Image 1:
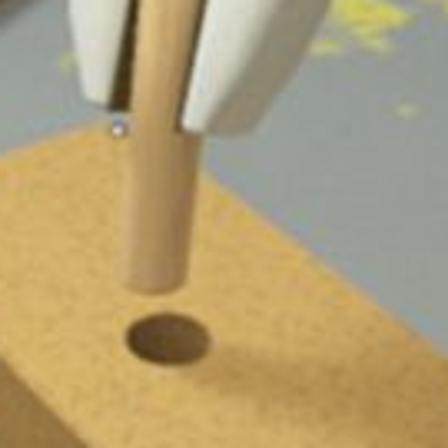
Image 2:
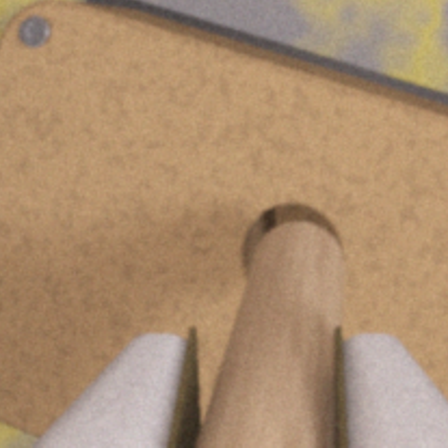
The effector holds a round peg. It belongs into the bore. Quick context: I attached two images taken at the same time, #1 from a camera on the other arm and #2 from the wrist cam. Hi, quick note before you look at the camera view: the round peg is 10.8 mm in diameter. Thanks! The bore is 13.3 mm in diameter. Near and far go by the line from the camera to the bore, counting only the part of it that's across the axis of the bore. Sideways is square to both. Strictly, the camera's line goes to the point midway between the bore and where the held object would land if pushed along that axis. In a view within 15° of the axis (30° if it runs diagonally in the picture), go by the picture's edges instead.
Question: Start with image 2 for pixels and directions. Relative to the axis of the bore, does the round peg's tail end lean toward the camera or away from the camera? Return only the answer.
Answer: Away

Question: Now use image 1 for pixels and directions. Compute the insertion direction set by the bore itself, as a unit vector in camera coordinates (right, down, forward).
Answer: [0.00, 0.89, 0.46]

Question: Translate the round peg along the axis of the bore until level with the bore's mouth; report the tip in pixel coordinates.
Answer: x=149, y=337

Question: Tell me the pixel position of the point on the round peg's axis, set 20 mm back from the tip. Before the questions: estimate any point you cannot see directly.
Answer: x=163, y=158

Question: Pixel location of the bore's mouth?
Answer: x=169, y=338

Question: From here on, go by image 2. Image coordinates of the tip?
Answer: x=299, y=262

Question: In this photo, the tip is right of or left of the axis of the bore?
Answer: Right

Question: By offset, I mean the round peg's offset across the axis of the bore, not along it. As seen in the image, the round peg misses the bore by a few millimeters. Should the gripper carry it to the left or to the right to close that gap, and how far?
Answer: To the left, 1 mm

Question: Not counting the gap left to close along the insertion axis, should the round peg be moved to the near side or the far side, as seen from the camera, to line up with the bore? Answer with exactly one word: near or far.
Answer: far

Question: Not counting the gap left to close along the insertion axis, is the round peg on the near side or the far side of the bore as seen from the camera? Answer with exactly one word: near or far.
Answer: near

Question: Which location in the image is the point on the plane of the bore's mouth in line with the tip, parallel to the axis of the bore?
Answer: x=310, y=242

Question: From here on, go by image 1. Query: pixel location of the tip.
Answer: x=150, y=282

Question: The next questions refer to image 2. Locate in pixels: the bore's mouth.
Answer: x=291, y=255

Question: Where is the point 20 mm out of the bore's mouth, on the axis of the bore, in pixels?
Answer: x=265, y=304

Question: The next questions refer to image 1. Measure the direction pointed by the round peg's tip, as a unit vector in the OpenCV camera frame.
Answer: [-0.08, 0.95, 0.31]

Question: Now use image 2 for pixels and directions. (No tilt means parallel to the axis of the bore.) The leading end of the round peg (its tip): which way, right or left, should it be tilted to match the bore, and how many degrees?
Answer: Right, 7°

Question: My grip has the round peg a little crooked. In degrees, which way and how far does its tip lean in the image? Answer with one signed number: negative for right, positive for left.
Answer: 7°

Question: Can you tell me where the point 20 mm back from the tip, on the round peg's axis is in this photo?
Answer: x=283, y=357

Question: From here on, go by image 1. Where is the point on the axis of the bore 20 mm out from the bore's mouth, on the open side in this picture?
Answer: x=173, y=228

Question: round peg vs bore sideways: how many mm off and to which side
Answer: 3 mm, left

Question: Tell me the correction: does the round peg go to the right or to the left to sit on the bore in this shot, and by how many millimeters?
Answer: To the right, 3 millimeters

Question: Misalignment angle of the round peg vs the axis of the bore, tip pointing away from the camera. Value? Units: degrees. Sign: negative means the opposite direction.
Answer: -10

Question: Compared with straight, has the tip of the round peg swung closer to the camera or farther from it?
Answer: closer
